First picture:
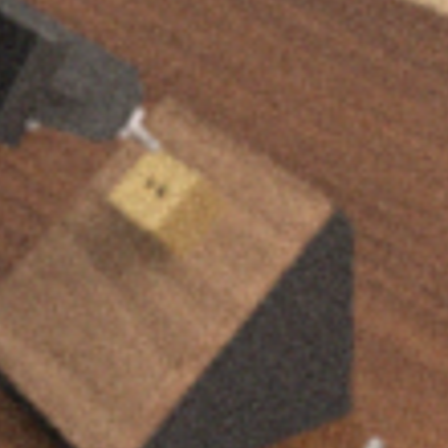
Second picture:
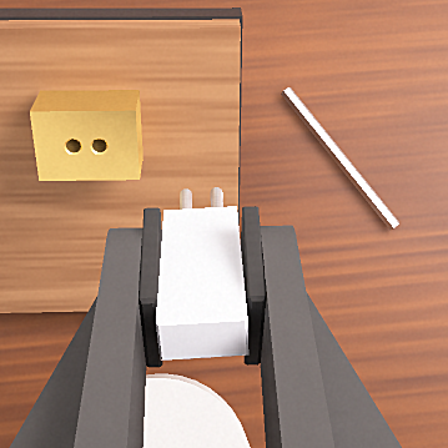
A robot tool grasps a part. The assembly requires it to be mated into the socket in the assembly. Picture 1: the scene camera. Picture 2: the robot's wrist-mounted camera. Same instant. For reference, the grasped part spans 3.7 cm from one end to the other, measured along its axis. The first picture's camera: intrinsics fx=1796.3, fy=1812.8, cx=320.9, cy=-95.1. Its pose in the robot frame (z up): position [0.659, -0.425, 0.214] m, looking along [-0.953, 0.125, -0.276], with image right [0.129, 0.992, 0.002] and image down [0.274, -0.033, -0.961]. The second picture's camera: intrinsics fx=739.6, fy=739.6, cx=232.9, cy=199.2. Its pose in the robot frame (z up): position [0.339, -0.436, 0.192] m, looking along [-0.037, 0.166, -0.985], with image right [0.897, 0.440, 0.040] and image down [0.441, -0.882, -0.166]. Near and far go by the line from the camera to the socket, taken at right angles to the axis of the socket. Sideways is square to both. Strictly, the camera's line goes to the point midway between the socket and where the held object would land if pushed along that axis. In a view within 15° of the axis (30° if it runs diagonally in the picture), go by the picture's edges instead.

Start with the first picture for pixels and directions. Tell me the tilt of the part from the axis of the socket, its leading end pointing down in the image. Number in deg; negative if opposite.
0.0

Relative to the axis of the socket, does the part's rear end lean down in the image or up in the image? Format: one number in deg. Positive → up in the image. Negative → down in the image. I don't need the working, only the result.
0.0

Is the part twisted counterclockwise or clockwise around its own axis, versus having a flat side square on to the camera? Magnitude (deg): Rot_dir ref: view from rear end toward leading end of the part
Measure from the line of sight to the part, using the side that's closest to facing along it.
Unclear from this view: probably between 22.0 degrees clockwise and 25.0 degrees counterclockwise. A closer look or another angle would help.

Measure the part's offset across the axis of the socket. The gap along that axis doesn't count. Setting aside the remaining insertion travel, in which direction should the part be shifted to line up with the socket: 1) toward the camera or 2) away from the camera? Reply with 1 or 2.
2

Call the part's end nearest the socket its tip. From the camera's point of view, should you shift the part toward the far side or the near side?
The far side
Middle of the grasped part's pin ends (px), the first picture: [148, 146]
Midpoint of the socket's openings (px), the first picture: [153, 187]
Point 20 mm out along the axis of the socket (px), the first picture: [98, 133]
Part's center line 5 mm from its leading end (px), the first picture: [133, 131]
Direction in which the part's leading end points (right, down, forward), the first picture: [0.52, 0.65, 0.56]
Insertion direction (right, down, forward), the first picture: [0.52, 0.65, 0.56]
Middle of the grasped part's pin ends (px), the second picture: [201, 193]
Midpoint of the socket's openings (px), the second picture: [86, 146]
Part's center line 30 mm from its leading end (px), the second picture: [202, 304]
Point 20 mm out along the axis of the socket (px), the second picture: [71, 196]
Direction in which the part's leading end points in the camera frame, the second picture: [-0.04, -0.50, 0.87]
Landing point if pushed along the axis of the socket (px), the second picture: [200, 132]
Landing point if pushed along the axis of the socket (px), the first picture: [216, 215]
